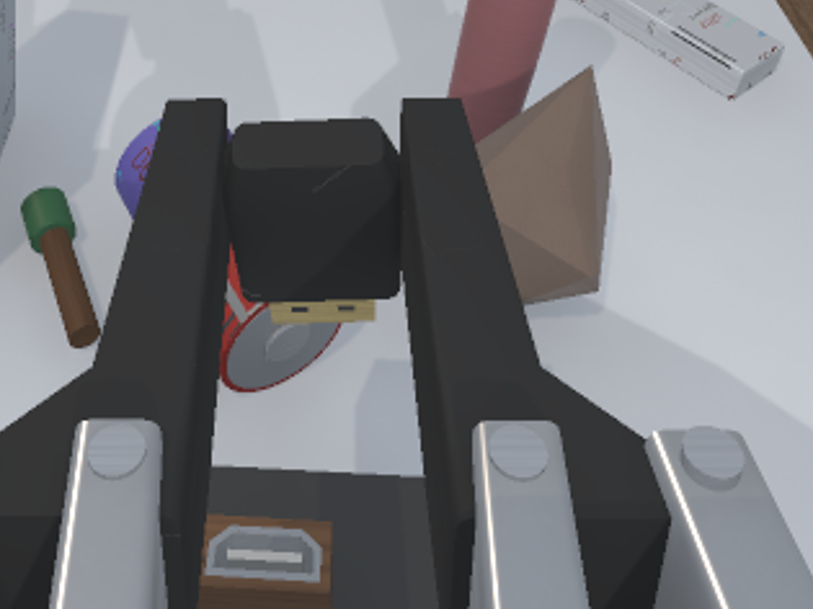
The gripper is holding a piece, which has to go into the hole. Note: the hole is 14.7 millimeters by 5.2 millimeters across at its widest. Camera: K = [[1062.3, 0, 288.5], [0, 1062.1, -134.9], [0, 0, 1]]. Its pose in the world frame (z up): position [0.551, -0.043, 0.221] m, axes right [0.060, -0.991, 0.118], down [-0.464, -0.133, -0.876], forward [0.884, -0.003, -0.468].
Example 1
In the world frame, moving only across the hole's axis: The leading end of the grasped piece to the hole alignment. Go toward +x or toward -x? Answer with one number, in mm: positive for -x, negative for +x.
8.9

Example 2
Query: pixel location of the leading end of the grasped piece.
(324, 307)

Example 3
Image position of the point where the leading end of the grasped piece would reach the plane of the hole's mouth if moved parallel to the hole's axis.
(327, 496)

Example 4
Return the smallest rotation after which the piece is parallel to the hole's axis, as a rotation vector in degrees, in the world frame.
[2, 14, -2]

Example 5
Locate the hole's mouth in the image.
(264, 552)

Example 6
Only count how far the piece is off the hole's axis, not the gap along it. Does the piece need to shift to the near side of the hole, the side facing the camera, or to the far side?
near

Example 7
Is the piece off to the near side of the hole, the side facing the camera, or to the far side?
far

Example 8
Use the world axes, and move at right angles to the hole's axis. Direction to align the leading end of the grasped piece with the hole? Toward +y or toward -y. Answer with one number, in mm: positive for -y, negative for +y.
-9.0

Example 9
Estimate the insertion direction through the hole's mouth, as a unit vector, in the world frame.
[0.00, -0.15, -0.99]

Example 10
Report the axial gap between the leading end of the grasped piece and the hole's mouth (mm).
42.3

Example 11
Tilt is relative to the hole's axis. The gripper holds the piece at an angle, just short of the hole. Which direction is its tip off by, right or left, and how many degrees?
Right, 3 degrees

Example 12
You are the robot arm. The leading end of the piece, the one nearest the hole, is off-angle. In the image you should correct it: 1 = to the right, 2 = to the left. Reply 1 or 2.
2

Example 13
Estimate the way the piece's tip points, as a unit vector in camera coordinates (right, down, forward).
[0.07, 0.74, 0.67]

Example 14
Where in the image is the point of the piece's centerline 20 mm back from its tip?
(316, 232)

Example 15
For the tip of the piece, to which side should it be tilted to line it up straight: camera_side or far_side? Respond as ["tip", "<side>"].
["tip", "camera_side"]

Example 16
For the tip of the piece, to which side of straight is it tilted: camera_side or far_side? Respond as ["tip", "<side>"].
["tip", "far_side"]
